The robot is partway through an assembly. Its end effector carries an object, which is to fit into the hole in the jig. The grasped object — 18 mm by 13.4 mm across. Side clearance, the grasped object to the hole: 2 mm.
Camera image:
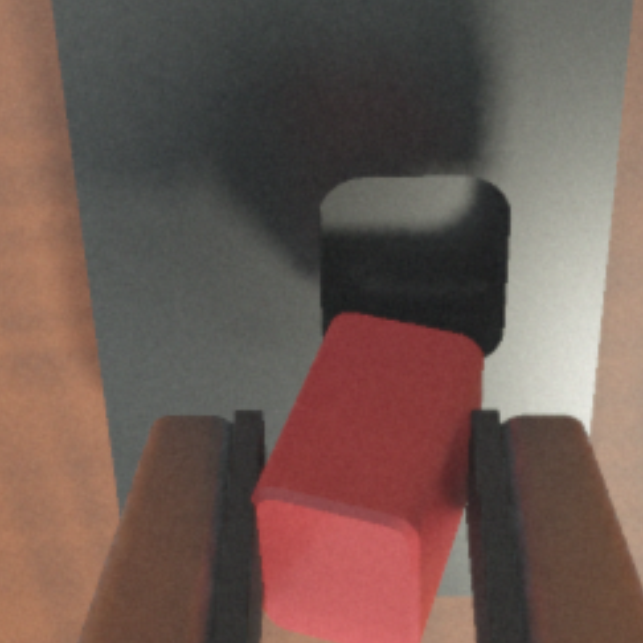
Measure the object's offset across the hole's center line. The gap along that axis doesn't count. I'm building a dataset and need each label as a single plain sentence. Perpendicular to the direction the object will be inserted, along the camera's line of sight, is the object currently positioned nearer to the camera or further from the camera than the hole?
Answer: It is positioned further from the camera.
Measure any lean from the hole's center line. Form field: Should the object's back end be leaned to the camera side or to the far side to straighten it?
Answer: The back end should be leaned 5° to the camera side.
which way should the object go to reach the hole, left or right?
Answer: right
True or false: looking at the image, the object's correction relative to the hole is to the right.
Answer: True
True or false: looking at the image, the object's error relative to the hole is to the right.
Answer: False
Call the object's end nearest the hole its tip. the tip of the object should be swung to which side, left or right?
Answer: left
